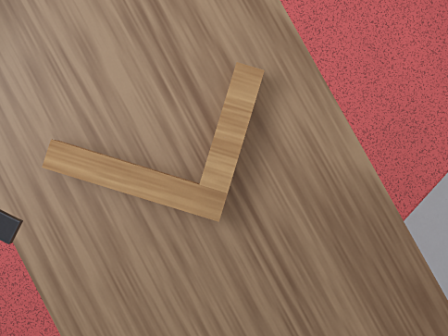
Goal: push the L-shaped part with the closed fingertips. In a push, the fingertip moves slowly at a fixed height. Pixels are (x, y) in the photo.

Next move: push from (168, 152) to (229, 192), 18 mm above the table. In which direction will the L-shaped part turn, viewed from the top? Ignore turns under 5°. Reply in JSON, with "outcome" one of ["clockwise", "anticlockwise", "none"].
{"outcome": "none"}
